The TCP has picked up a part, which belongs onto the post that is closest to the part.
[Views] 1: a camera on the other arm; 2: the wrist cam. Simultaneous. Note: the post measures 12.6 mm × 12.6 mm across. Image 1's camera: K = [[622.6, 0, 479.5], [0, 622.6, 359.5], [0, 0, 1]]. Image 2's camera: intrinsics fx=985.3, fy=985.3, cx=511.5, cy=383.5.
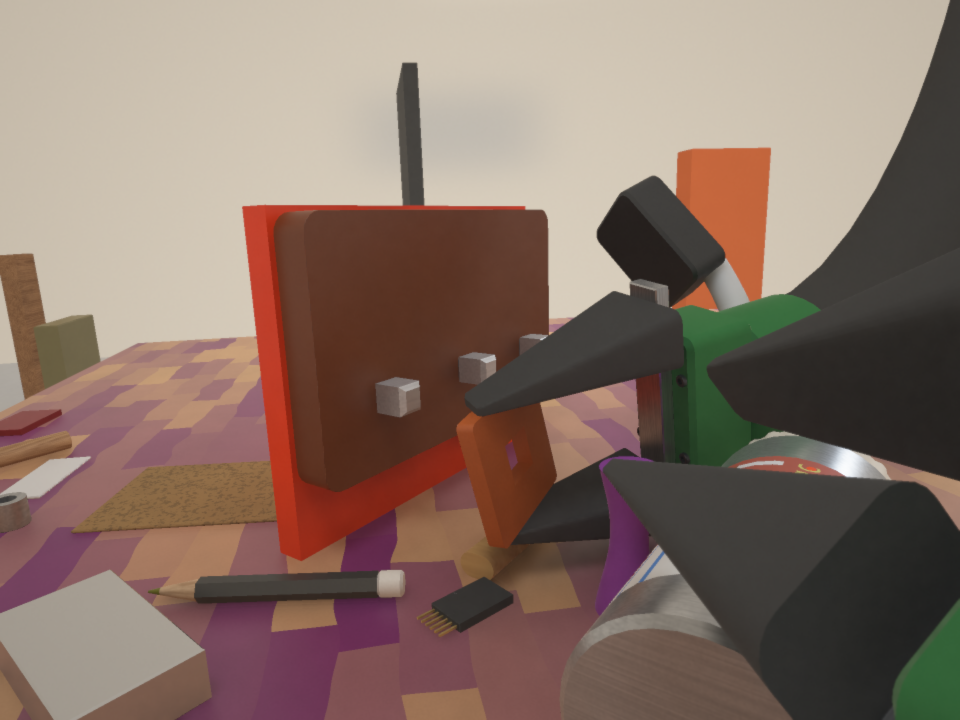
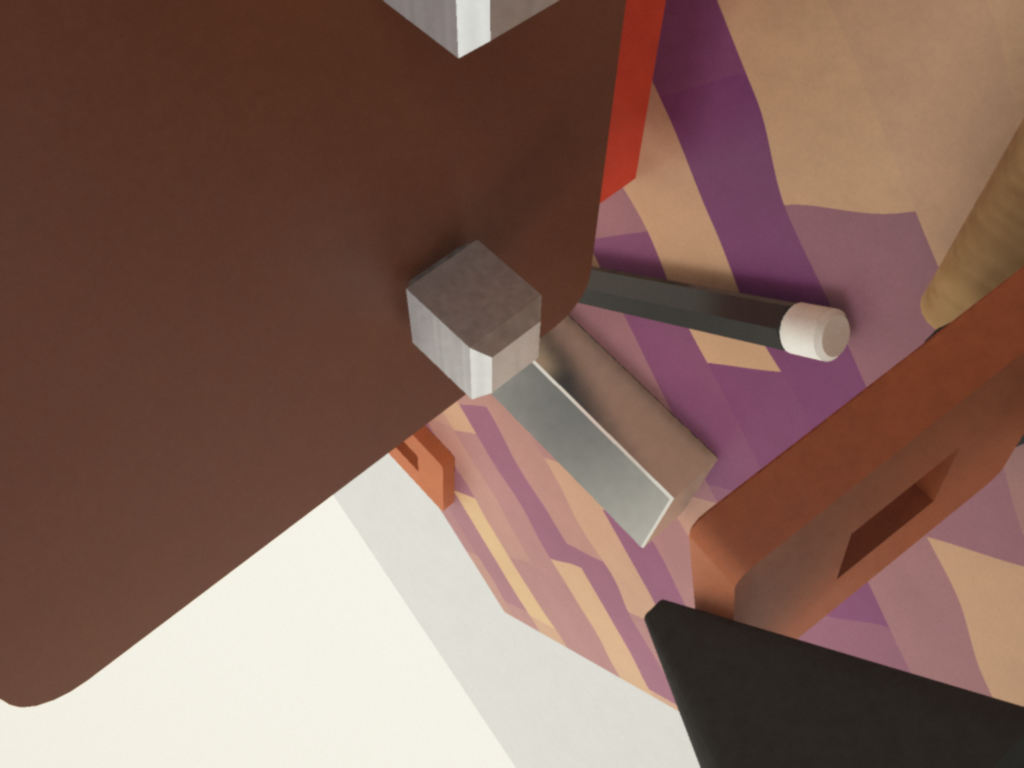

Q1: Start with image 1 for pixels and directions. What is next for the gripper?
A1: Tilt the part's tail end 9° down in the image, pivoting on its leading end. Twist it 11° clockwise, as seen from its tail end. Shift the part 14.6 mm up in the image and 9.7 mm towards the camera. Then guide it straight on.
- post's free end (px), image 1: (413, 399)
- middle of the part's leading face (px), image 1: (503, 454)
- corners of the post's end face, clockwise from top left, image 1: (405, 391), (419, 386), (420, 406), (407, 412)
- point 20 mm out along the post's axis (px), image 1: (451, 406)
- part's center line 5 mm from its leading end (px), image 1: (515, 455)
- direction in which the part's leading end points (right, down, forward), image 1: [-0.85, 0.05, 0.53]
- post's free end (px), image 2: (516, 357)
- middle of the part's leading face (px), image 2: (852, 475)
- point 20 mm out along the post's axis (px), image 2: (623, 455)
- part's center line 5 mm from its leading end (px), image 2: (883, 504)
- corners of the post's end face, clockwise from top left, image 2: (492, 357), (540, 321), (538, 357), (492, 392)
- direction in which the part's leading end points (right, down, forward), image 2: [-0.57, -0.66, 0.49]
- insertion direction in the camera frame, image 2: [-0.68, -0.63, 0.38]
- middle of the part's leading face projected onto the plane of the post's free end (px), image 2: (608, 274)
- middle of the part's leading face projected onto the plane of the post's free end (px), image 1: (420, 436)
